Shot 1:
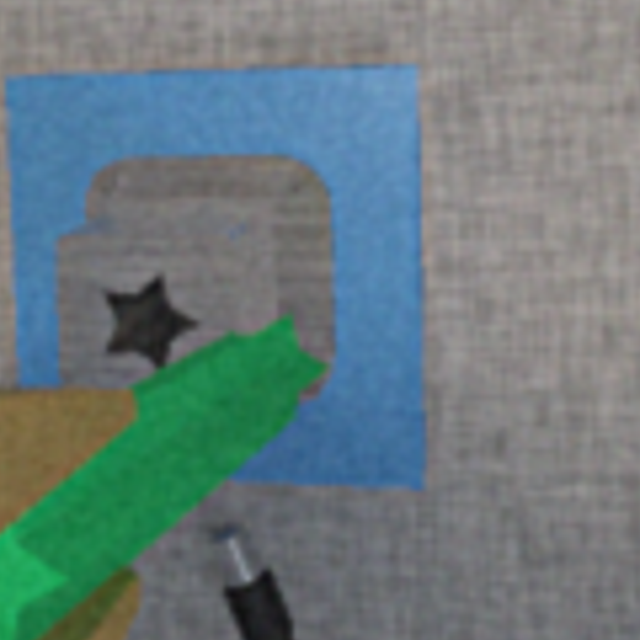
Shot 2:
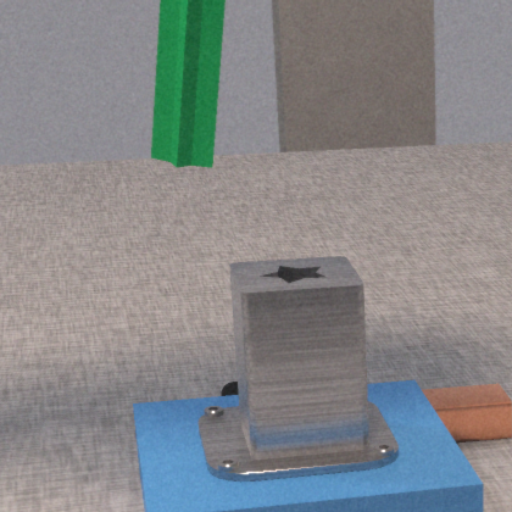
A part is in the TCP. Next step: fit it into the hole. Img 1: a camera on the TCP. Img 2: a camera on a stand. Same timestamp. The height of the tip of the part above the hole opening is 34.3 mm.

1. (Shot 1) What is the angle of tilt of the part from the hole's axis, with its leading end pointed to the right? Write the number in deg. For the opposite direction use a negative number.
8

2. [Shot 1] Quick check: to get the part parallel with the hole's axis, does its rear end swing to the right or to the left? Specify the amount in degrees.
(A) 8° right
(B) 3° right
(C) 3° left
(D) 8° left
A

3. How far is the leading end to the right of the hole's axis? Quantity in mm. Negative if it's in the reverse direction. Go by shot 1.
29.1

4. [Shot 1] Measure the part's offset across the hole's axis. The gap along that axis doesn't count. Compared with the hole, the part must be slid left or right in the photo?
Left

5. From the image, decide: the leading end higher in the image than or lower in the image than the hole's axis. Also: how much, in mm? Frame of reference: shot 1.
Higher, 2.6 mm

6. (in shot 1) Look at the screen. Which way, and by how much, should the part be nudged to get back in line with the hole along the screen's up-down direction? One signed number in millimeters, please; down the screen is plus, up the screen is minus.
+2.6 mm

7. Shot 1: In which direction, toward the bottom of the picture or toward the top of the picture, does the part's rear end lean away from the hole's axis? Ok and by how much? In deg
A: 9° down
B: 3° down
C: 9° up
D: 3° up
D
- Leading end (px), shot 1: x=275, y=365
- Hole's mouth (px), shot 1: x=146, y=323
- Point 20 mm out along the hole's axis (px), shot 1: x=119, y=349
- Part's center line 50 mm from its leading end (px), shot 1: x=163, y=442
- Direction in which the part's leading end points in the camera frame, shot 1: [0.36, -0.02, 0.93]
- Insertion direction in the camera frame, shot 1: [0.22, -0.08, 0.97]
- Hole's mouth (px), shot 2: x=295, y=273
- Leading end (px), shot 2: x=184, y=160
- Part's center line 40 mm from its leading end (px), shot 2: x=194, y=12
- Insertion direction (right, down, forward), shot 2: [-0.01, 0.92, 0.38]
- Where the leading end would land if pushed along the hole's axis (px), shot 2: x=193, y=281
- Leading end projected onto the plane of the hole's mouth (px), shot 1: x=301, y=317

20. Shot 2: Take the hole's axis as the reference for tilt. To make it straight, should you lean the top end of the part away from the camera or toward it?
away
